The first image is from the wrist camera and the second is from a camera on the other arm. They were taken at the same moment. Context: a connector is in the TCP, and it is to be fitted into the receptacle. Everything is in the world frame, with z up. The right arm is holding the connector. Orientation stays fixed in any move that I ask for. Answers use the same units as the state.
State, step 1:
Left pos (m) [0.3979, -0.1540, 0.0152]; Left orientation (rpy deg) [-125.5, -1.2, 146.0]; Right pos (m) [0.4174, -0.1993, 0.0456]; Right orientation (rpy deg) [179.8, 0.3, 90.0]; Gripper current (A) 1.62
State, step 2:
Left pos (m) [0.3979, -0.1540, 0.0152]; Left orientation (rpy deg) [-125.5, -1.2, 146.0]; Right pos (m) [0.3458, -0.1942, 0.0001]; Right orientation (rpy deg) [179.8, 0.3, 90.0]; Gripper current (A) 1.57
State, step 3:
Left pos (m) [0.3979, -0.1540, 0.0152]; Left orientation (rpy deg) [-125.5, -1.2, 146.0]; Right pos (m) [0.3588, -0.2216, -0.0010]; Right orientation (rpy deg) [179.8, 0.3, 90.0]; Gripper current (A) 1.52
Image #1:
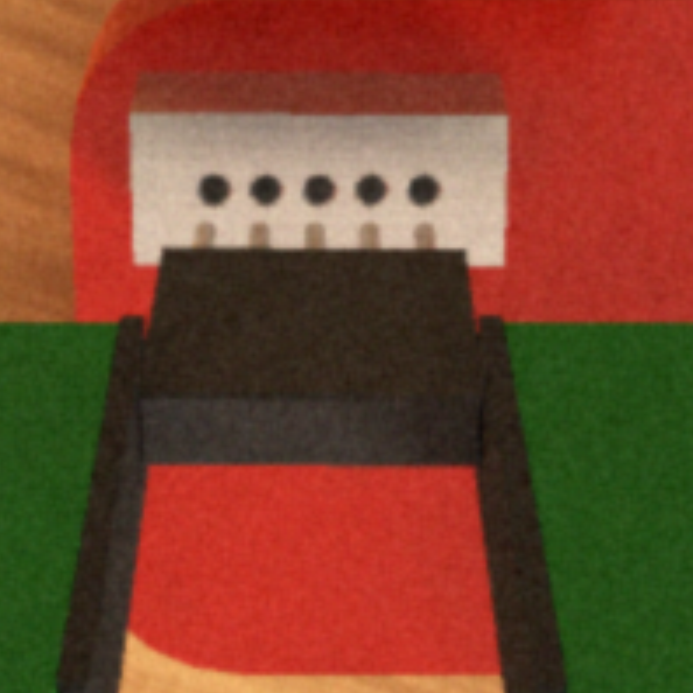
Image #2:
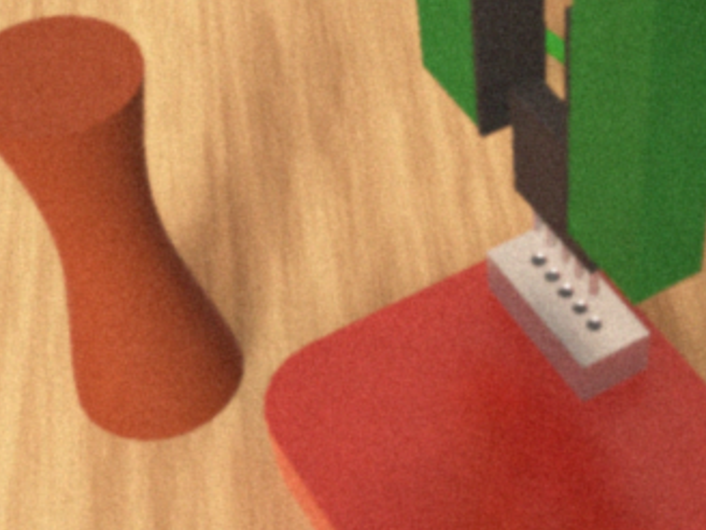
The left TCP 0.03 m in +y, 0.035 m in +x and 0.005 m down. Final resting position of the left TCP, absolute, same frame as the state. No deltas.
[0.4329, -0.1240, 0.0102]
